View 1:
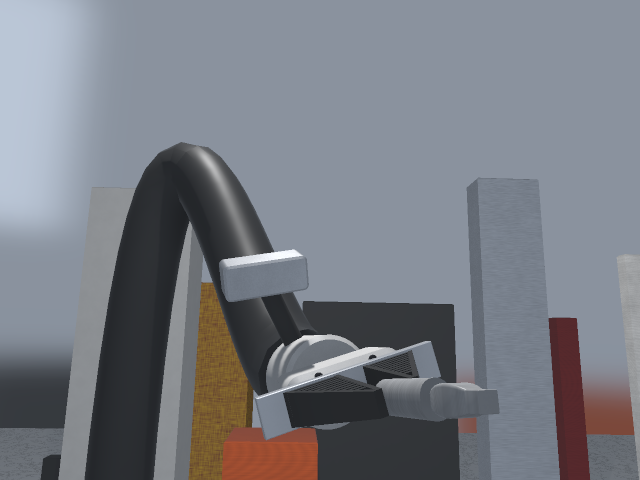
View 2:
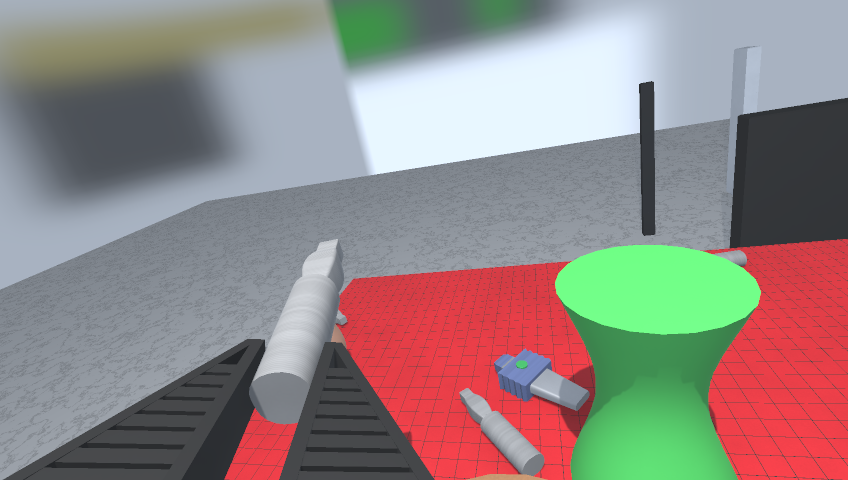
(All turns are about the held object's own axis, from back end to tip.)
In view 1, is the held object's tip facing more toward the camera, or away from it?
toward
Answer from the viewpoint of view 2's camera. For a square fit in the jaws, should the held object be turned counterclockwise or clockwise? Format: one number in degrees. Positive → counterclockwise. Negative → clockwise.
-16
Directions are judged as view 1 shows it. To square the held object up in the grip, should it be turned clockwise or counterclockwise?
counterclockwise
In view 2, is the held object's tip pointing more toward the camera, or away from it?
away
